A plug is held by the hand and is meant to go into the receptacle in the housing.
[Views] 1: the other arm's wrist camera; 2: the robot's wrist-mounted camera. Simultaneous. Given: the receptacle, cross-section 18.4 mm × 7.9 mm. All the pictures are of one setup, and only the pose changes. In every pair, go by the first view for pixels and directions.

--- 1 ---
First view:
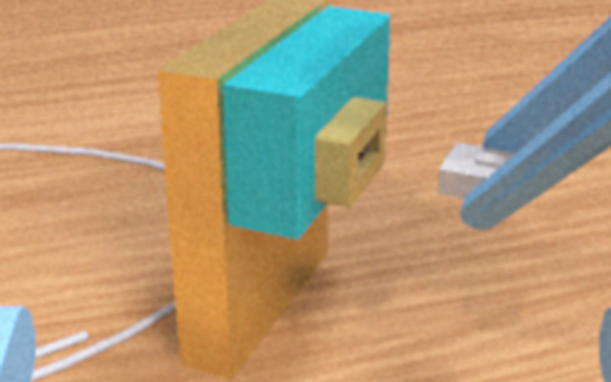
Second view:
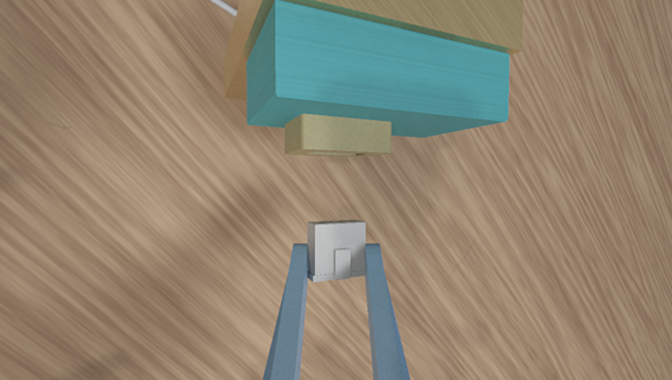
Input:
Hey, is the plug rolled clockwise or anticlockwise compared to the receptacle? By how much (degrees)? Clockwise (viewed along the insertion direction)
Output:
0°
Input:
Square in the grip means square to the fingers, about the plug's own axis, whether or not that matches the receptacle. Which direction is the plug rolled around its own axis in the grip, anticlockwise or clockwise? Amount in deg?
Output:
24° clockwise
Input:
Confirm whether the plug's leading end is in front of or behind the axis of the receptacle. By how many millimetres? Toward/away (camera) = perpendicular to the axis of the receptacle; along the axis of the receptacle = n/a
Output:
0 mm
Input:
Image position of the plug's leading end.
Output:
(446, 167)
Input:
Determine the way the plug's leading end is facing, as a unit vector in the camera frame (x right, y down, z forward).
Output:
[-0.93, -0.18, 0.33]

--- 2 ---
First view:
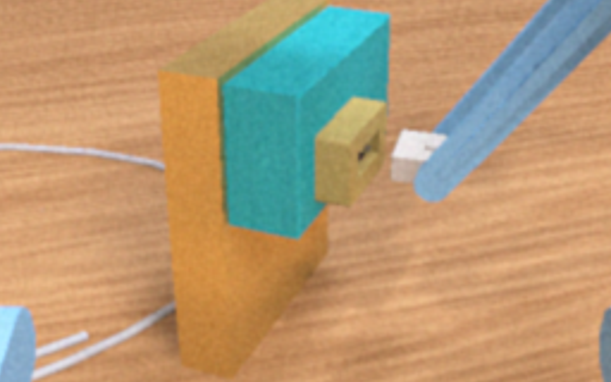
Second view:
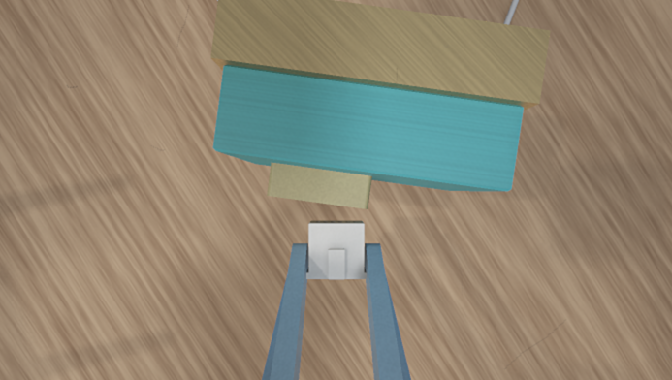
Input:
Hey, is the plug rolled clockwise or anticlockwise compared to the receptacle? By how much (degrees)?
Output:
0°
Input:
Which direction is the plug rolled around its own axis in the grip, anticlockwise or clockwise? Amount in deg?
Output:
0°
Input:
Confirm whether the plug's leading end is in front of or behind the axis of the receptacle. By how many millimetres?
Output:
7 mm behind
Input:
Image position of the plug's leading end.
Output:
(396, 154)
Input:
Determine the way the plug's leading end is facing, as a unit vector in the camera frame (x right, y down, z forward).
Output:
[-0.97, -0.13, 0.21]

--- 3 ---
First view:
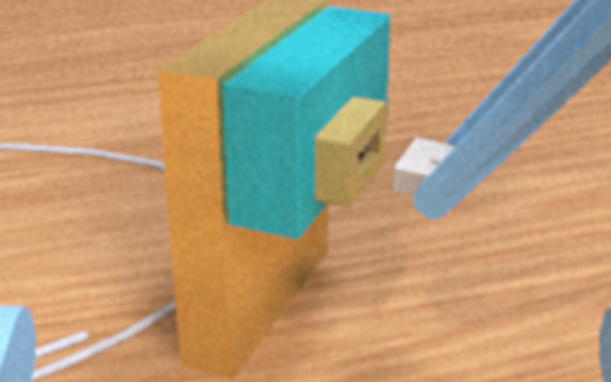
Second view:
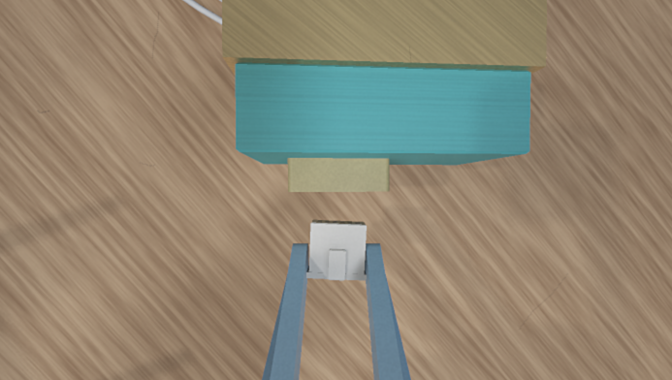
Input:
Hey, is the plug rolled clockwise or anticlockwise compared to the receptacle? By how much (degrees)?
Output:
4° anticlockwise
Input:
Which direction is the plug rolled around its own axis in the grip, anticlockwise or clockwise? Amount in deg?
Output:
0°
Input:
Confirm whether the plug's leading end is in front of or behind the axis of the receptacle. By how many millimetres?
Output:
1 mm behind
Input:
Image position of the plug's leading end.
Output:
(404, 163)
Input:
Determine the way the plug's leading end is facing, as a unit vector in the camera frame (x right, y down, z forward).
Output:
[-0.91, -0.23, 0.35]

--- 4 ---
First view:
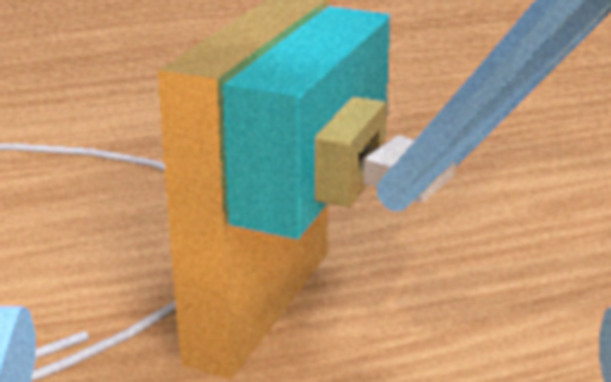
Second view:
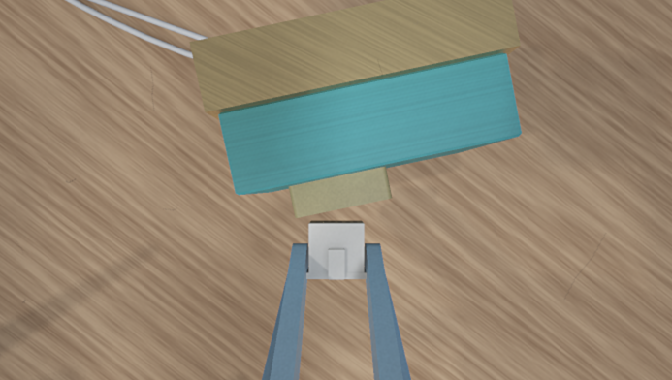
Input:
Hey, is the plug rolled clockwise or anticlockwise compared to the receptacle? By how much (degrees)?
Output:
0°
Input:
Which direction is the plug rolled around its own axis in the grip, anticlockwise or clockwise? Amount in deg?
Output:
0°
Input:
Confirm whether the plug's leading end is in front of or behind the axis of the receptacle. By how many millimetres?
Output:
3 mm in front
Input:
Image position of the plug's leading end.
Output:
(380, 158)
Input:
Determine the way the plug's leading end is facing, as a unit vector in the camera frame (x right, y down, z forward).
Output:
[-0.83, -0.26, 0.49]

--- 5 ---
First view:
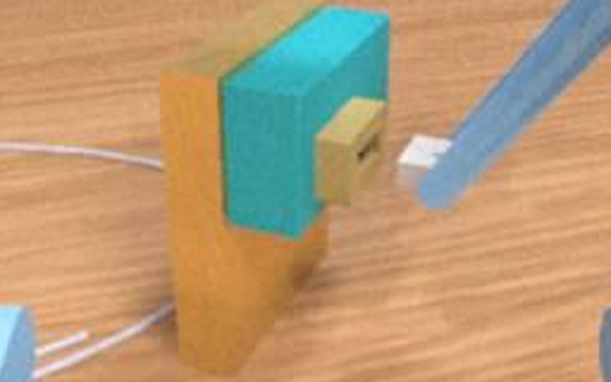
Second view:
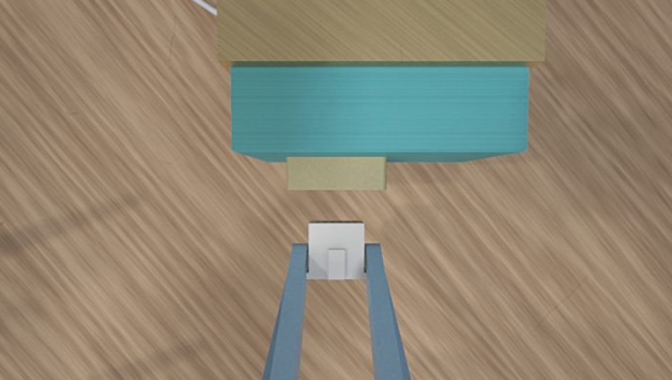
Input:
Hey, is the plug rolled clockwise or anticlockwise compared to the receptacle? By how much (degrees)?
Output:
0°
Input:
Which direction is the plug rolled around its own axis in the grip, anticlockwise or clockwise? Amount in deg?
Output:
0°
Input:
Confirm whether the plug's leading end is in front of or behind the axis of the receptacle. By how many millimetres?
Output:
0 mm
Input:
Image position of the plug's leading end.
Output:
(405, 159)
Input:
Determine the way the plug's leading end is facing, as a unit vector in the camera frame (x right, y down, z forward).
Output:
[-0.93, -0.17, 0.33]
